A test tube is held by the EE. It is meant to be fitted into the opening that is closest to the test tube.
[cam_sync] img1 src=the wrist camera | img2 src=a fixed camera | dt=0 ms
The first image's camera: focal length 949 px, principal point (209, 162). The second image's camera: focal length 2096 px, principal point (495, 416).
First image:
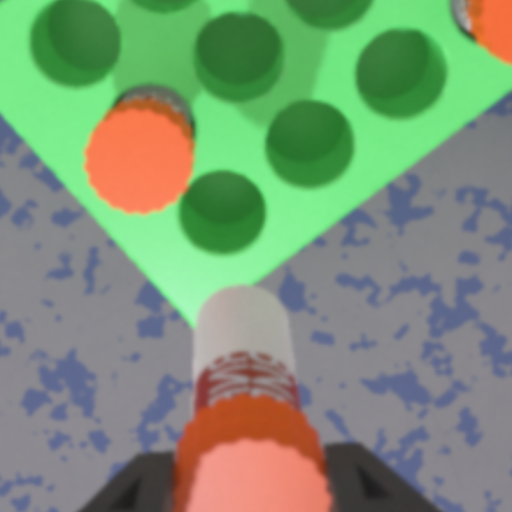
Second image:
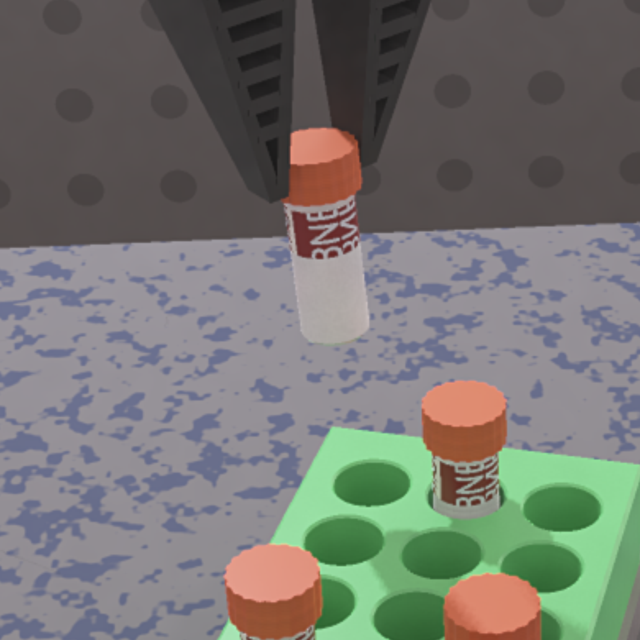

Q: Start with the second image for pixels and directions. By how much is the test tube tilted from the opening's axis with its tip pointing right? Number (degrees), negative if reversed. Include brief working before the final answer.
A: Tip at (336, 330)
30 mm back along its center line: (320, 205)
If it were straight, that would be at (328, 207)
The difference has a component of 8.1 px left
At about 4.81 px/mm, that's 8.1 / 4.81 = 1.7 mm
Its rear end leans asin(1.7 / 30) = 3° that way, so its tip points right
Answer: +3

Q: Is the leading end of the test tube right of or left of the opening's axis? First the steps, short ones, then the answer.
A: Tip at (336, 330), opening at (371, 482)
Gap along the axis ≈ 38.5 mm
Pushed straight in, it lands at (345, 476)
Its miss has a component of 26.2 px left
Scale that way ≈ 4.44 px/mm
Offset = 26.2 / 4.44 = 5.9 mm
Answer: Left

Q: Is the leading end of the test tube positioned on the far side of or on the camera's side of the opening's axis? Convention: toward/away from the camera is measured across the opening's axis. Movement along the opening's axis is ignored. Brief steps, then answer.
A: The second image: tip at (336, 330), opening at (371, 482)
The first image: tip at (241, 323), opening at (222, 213)
Let g be the gap along the axis, d the offset away from the second image's camera, and s the offset to the right in the second image
s ≈ -5.9 mm
In the second image it looks 33.1 mm out along the axis: 0.82 g + 0.58 d = 33.1
In the first image it looks 17.4 mm out along the axis: 0.32 g + 0.82 d - 0.48 s = 17.4
Solving: g = 38.4 mm, d = 2.8 mm
Answer: Far side

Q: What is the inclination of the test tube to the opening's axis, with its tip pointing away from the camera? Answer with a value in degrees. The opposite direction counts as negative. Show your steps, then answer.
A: If it were straight, the test tube would be seen about 59° from end-on
It's seen about 62° from end-on
Its rear end leans 62 - 59 = 3° away from the camera, so its tip points towards the camera
Answer: -3
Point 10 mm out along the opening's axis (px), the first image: (222, 229)
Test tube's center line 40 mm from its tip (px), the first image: (250, 487)
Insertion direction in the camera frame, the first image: [0.02, -0.26, 0.96]
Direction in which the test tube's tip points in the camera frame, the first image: [0.00, -0.33, 0.94]
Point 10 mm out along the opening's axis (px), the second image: (369, 445)
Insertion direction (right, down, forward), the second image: [0.01, 0.83, 0.55]
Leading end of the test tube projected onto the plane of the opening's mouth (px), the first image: (239, 240)

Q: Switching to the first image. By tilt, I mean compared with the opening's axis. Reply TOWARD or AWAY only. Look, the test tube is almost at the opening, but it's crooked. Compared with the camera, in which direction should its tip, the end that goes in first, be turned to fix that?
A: AWAY
